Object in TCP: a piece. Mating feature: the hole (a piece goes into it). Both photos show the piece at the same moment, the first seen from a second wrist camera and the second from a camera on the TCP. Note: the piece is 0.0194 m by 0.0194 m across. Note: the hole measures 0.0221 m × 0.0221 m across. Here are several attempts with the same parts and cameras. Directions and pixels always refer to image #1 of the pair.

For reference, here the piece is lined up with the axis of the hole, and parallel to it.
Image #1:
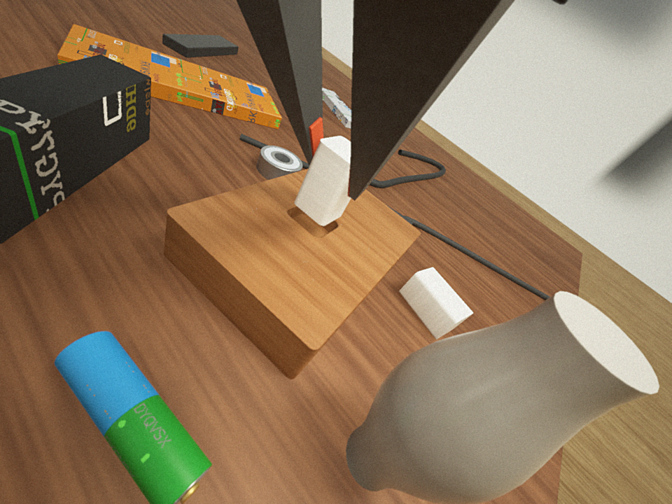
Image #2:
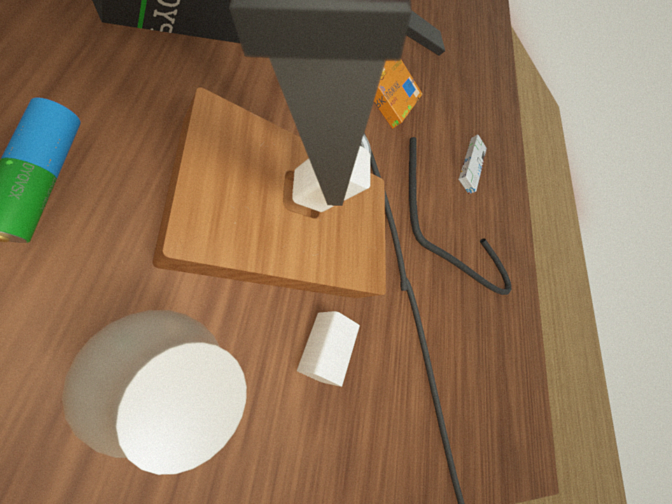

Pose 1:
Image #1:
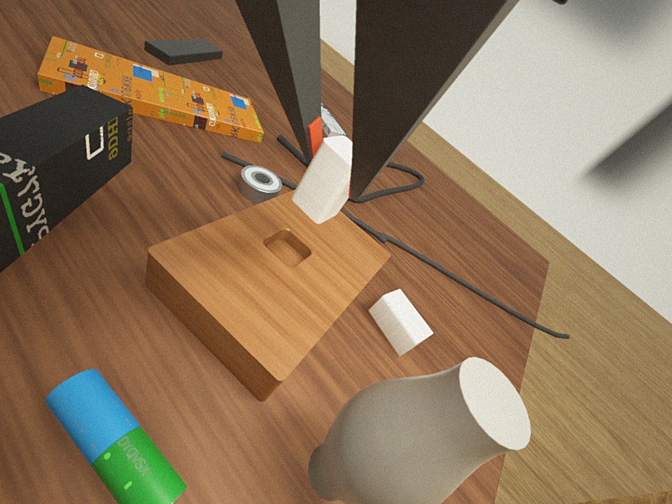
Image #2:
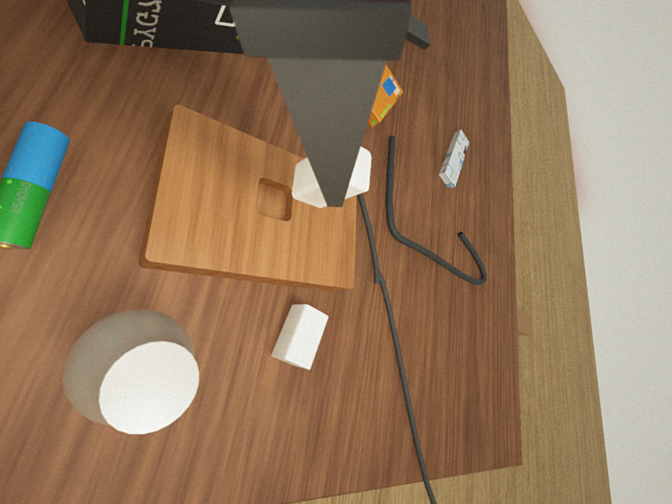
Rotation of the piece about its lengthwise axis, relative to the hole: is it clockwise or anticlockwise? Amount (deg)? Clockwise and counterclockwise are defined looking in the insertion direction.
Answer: 2° clockwise
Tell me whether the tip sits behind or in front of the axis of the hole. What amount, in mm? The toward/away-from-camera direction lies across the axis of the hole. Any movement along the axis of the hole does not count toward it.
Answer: 4 mm behind
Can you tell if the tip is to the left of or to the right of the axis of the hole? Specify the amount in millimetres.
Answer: 2 mm right
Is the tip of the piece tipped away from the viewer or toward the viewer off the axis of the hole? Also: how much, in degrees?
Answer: 1° away
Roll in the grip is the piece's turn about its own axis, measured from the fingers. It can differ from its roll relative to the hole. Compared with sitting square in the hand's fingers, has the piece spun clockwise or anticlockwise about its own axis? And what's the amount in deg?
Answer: 0°
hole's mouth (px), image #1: (288, 246)
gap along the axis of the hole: 29 mm
